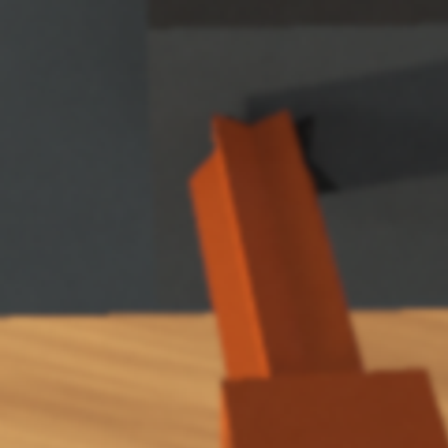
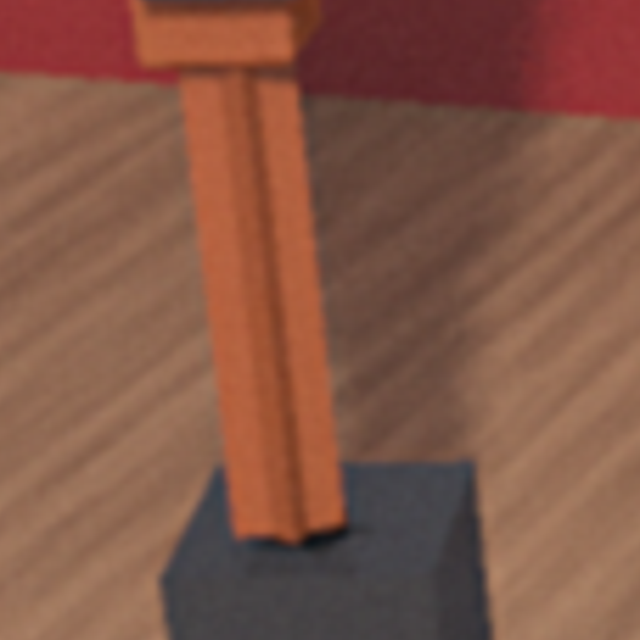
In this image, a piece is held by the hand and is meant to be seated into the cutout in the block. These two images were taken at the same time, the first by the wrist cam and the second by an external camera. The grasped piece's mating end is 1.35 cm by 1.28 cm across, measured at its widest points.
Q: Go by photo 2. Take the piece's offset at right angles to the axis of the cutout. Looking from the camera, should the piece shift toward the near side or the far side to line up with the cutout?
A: Far side

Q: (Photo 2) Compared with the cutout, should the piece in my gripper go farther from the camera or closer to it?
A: It should go farther from the camera.

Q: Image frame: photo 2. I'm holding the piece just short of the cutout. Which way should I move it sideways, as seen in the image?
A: Right.

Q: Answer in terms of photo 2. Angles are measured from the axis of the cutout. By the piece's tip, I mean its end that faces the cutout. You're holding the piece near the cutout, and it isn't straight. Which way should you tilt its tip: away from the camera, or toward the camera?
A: away

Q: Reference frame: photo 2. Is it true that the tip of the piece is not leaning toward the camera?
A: No
